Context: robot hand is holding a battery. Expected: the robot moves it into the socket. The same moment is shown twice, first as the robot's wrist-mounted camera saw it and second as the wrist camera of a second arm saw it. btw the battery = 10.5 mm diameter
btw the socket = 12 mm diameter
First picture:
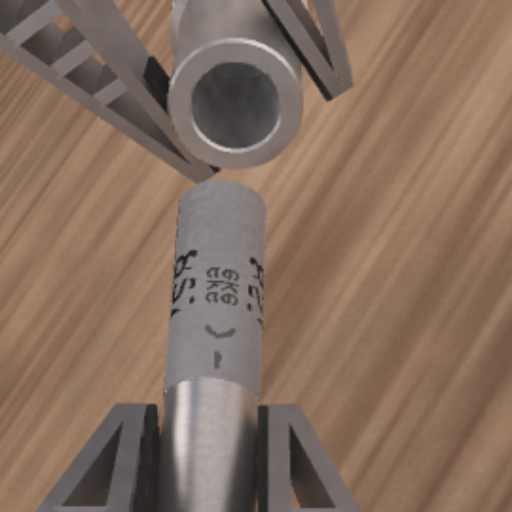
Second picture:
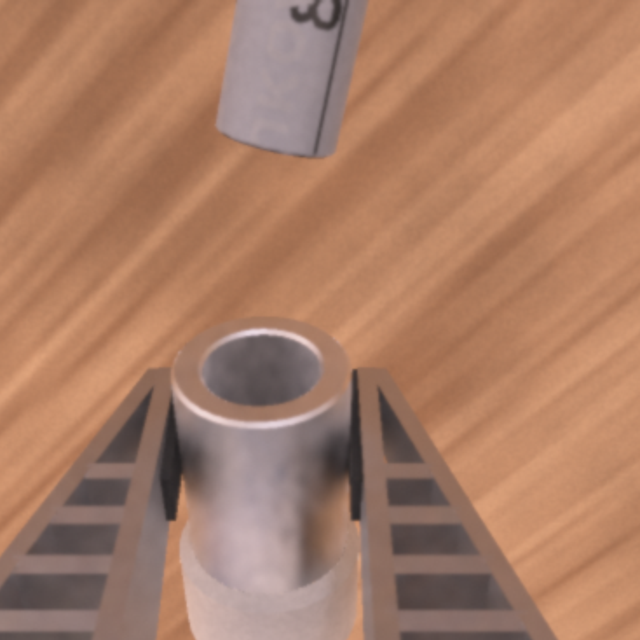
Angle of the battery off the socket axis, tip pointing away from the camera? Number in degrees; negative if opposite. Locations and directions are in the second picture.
-15
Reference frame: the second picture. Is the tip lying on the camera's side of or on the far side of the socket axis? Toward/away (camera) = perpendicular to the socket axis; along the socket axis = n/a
Far side
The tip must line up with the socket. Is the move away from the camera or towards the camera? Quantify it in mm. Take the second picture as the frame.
Towards, 0.9 mm
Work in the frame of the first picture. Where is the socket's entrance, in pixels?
(235, 108)
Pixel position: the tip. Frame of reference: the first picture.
(222, 207)
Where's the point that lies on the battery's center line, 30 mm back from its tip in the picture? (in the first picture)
(209, 426)
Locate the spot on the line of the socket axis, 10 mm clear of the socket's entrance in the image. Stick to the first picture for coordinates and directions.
(233, 141)
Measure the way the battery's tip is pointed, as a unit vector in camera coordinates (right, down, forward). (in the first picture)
[0.03, -0.89, 0.45]
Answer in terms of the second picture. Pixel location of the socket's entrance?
(261, 365)
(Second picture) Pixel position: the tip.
(275, 143)
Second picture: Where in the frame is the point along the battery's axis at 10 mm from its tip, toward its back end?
(299, 19)
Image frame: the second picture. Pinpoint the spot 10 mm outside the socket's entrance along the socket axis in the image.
(257, 281)
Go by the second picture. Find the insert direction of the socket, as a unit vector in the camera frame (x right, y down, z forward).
[0.00, 0.75, 0.67]
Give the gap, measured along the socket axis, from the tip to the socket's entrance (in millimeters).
23.2 mm
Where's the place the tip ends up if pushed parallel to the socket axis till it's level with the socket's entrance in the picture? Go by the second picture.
(281, 359)
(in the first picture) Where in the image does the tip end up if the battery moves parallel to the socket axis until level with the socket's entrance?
(227, 122)
